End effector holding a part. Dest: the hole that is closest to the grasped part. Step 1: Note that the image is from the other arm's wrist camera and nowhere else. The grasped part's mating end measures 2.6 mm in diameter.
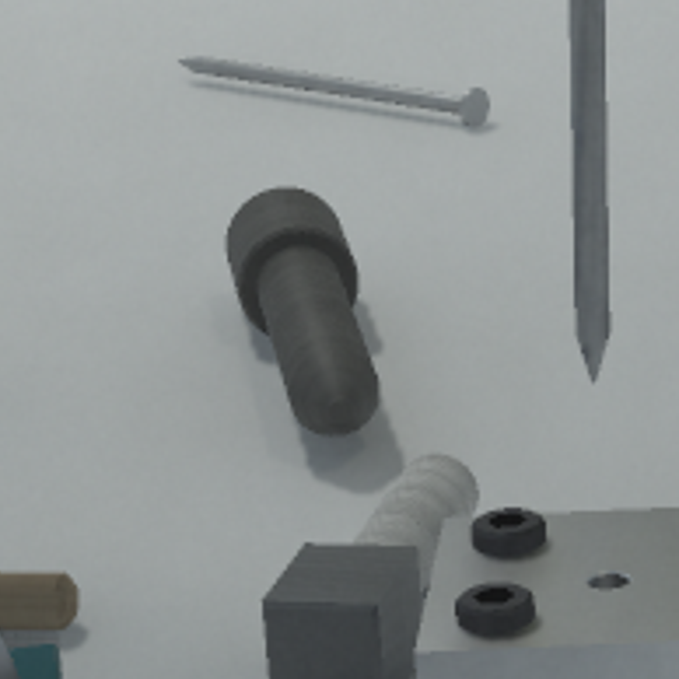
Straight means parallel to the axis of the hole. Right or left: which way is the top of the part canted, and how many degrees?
Right, 2 degrees

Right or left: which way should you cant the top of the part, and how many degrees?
Left, 2 degrees

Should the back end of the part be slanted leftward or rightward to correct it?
It should be slanted leftward.
